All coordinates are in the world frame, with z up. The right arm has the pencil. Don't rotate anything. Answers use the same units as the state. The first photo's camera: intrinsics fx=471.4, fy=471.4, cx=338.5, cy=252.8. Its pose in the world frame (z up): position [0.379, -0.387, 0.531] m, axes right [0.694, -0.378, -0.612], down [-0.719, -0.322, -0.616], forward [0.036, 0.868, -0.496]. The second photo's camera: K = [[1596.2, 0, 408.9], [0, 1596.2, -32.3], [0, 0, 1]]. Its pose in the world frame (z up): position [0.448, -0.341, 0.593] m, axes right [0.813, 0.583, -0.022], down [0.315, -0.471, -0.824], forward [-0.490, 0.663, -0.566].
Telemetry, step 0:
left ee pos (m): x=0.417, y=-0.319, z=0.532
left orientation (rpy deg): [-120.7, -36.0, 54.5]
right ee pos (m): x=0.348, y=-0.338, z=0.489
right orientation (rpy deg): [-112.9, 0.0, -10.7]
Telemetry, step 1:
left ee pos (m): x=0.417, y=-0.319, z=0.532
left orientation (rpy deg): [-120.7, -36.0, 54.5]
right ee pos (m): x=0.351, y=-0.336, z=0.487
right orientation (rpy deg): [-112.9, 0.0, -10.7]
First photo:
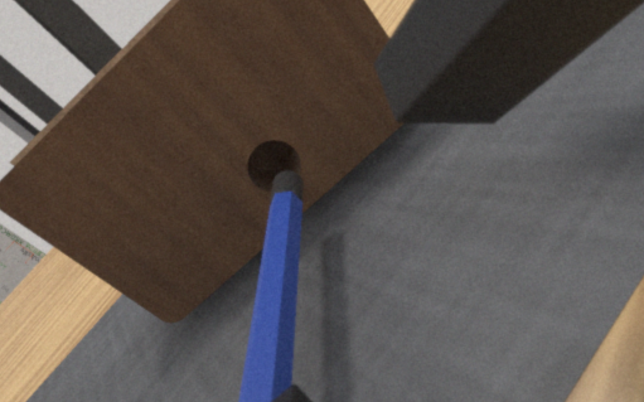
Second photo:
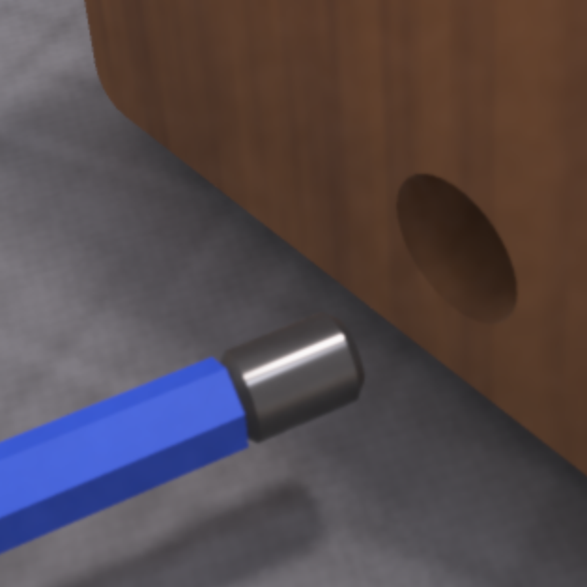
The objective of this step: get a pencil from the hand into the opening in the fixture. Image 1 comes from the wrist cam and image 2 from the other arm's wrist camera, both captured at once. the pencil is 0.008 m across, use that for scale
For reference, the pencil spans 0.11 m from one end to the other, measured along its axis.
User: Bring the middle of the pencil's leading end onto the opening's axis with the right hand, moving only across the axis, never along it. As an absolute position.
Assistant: x=0.350, y=-0.336, z=0.488

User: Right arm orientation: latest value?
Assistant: [-112.9, 0.0, -10.7]
